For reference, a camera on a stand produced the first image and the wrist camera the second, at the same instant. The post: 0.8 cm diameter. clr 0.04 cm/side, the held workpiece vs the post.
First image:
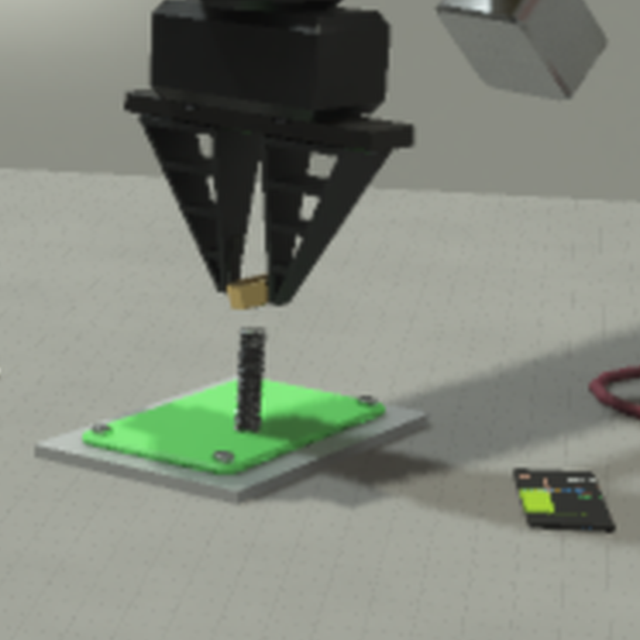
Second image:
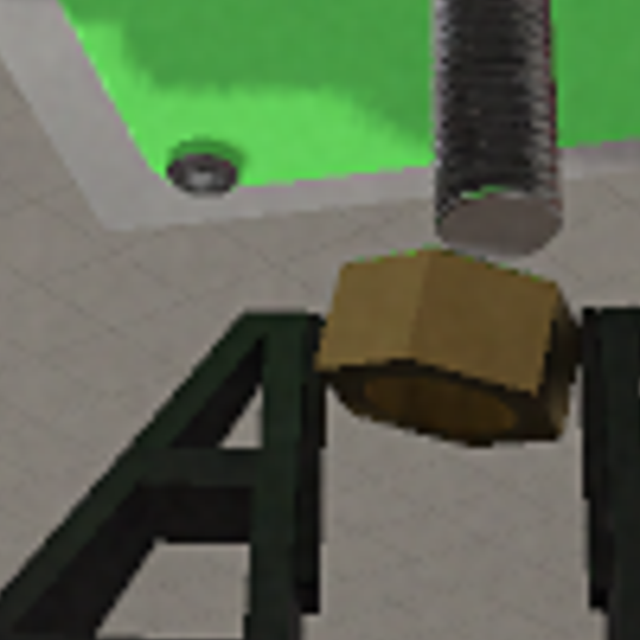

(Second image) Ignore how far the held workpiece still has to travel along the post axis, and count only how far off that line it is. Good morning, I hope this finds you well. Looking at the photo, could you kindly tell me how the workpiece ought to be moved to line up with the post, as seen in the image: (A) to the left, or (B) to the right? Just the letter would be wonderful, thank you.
B

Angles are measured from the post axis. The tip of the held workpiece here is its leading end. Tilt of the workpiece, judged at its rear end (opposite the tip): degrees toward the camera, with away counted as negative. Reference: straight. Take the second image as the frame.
-9°

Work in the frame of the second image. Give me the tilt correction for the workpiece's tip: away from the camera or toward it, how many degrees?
Away from the camera, 9°

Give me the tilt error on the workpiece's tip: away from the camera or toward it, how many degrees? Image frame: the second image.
Toward the camera, 9°

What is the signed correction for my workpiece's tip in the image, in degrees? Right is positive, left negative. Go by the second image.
-12°

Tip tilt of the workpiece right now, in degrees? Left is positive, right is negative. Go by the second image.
-12°

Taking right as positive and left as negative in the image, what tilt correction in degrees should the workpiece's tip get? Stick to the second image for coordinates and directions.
-12°

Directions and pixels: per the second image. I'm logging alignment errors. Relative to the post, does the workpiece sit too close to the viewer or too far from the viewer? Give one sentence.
It sits too close to the viewer.

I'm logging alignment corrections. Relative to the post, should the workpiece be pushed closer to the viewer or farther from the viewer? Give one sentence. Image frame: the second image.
It should be pushed farther from the viewer.
